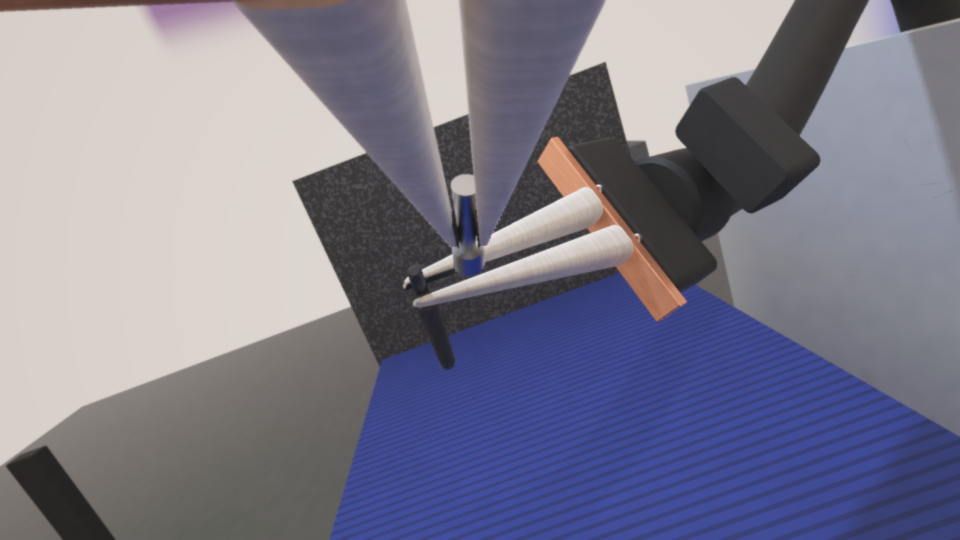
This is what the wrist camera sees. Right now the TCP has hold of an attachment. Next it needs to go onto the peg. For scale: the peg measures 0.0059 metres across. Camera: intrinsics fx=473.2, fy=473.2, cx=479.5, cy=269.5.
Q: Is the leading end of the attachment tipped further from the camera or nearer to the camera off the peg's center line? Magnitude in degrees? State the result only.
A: 10 degrees nearer
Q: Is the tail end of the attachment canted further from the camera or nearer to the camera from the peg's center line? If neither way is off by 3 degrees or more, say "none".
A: Further
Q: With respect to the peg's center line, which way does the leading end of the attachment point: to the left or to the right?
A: Left
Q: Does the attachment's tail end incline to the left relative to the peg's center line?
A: No
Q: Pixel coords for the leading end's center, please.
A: [468, 263]
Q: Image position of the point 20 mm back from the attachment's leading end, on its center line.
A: [467, 229]
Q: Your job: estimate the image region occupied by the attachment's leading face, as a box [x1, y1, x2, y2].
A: [453, 251, 484, 276]
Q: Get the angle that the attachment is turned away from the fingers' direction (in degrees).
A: 21
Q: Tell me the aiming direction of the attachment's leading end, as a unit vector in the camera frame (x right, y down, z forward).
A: [0.00, 0.58, 0.82]
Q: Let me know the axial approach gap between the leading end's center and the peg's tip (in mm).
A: 1.2
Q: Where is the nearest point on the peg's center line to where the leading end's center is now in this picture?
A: [413, 269]
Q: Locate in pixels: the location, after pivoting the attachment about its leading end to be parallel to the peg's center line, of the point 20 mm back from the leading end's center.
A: [465, 237]
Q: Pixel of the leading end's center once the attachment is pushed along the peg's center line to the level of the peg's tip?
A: [468, 264]
